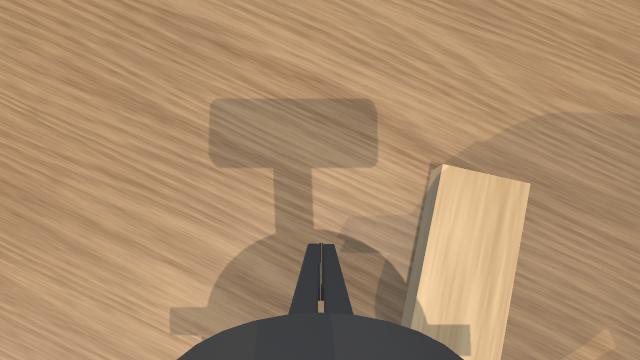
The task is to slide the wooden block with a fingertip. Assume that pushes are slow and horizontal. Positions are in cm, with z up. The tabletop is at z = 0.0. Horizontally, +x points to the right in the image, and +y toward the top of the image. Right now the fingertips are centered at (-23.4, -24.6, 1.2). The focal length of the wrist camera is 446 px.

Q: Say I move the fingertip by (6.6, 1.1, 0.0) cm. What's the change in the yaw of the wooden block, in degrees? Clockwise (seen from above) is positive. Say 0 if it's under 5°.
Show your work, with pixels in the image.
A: The push goes from (321, 249) to (494, 220).
In the image, it goes mostly right.
The center of mass is at (462, 262).
The push's line passes above the center of mass.
Pushing right, above the center of mass, turns it clockwise.
Answer: 36

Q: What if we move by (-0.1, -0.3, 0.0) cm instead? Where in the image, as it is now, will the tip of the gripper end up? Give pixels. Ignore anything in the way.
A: (317, 257)

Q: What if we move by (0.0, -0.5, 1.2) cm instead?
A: (320, 264)

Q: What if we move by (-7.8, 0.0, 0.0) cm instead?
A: (113, 249)

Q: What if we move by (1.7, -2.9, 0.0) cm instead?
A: (367, 328)
